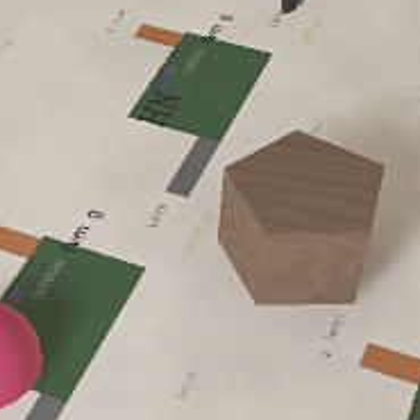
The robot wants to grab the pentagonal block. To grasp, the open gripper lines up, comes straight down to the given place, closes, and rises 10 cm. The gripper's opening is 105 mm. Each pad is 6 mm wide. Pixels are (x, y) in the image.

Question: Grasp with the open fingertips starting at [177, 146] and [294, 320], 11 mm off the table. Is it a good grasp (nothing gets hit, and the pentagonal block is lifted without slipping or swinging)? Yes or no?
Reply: No
